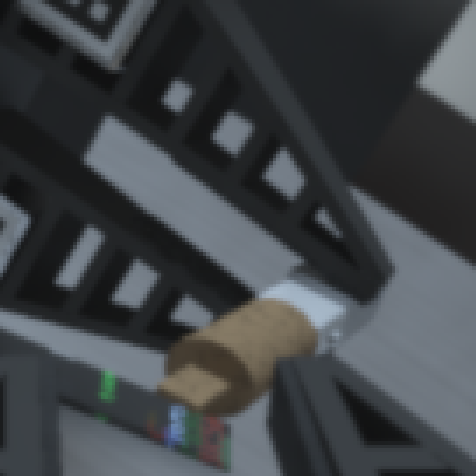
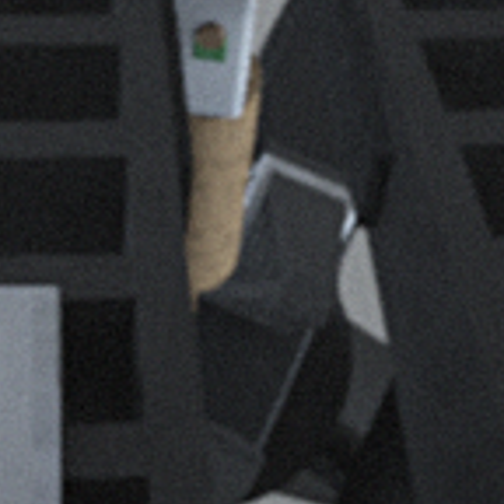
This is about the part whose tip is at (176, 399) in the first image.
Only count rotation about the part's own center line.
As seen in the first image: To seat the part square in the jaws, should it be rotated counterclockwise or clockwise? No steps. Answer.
clockwise

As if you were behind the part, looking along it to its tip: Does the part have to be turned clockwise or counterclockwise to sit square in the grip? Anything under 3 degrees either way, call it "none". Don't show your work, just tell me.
counterclockwise
